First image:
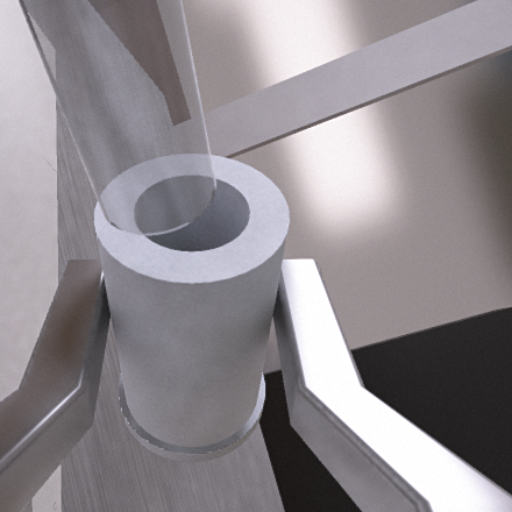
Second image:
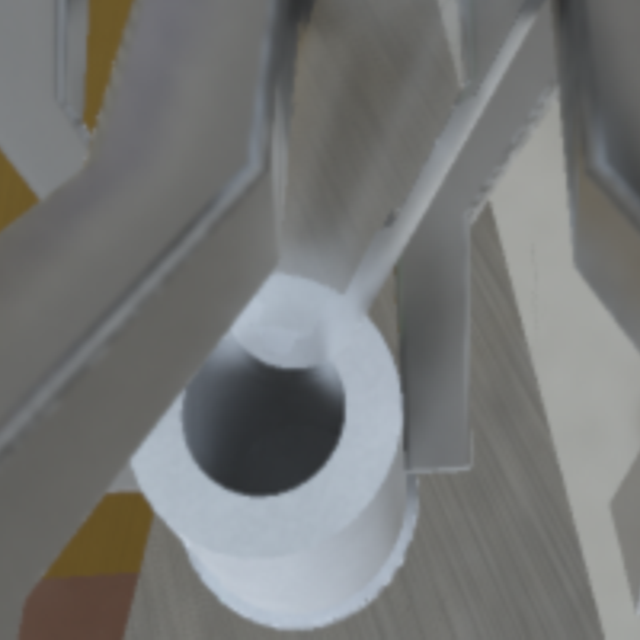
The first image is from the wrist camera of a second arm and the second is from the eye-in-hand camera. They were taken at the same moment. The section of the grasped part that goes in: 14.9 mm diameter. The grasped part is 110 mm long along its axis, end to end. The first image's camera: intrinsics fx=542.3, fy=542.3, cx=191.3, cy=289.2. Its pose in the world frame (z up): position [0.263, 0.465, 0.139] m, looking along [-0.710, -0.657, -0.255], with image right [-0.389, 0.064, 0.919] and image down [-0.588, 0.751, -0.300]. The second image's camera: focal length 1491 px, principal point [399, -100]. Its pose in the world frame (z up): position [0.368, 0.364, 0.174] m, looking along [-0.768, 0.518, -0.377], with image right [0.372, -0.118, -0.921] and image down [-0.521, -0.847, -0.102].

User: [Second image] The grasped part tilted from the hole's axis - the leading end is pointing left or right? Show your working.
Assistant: Leading end at [293, 298]
50 mm back along its center line: [365, 117]
If it were straight, that would be at [243, 106]
The difference has a component of 121.4 px right
At about 13.06 px/mm, that's 121.4 / 13.06 = 9.3 mm
Its back end leans asin(9.3 / 50) = 11° that way, so its leading end points left
So: left
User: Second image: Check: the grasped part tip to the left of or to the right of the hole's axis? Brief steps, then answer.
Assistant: Leading end at [293, 298], hole at [263, 409]
Gap along the axis ≈ 9.5 mm
Pushed straight in, it lands at [299, 323]
Its miss has a component of 32.5 px right
Scale that way ≈ 9.17 px/mm
Offset = 32.5 / 9.17 = 3.5 mm
So: right
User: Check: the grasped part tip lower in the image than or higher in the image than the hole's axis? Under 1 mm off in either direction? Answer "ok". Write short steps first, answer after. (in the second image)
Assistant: Leading end at [293, 298], hole at [263, 409]
Gap along the axis ≈ 9.5 mm
Pushed straight in, it lands at [299, 323]
Its miss has a component of 86.2 px toward the top of the picture
Scale that way ≈ 9.34 px/mm
Offset = 86.2 / 9.34 = 9.2 mm
So: higher
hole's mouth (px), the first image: [191, 210]
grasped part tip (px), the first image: [160, 199]
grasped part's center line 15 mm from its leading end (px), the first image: [128, 91]
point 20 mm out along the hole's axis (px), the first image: [191, 87]
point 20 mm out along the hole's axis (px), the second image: [244, 362]
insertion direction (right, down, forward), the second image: [0.02, 0.52, 0.85]
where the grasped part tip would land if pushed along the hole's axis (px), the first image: [163, 252]
